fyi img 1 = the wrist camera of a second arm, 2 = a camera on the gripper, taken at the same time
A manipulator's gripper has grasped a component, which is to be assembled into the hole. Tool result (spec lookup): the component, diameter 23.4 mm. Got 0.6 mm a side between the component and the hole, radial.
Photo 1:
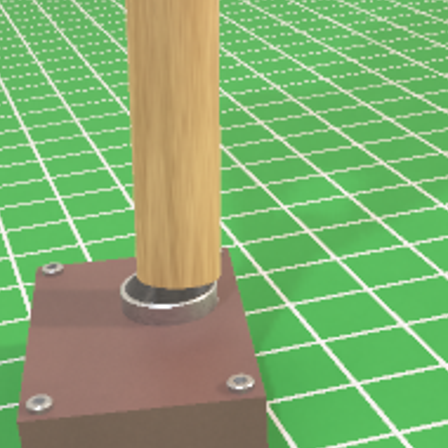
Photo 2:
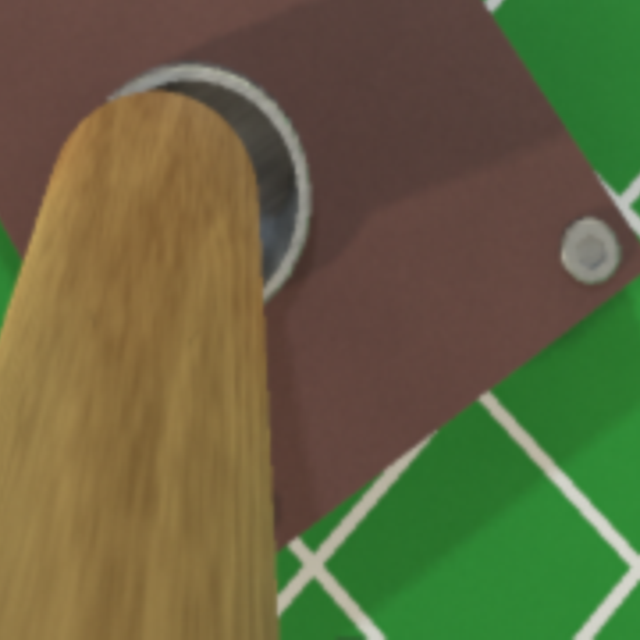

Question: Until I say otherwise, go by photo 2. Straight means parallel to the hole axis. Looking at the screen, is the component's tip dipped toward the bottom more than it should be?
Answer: No
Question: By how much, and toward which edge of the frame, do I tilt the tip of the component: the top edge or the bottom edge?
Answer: 7° toward the bottom edge
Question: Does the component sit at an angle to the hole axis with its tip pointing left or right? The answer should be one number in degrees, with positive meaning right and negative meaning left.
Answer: 0
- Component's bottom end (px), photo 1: (178, 274)
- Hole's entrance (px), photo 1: (167, 284)
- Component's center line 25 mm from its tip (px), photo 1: (176, 185)
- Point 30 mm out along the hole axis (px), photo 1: (158, 182)
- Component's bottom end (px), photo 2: (153, 202)
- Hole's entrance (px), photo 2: (189, 197)
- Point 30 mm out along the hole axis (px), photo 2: (182, 248)
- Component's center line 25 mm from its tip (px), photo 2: (143, 278)
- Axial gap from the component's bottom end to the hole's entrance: 3.7 mm
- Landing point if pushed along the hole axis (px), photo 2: (155, 196)
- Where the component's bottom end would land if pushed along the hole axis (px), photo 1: (179, 286)
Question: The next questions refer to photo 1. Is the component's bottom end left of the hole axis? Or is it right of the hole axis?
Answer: Right
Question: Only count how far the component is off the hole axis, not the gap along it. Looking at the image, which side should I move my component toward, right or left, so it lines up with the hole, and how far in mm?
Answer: Left, 3.3 mm
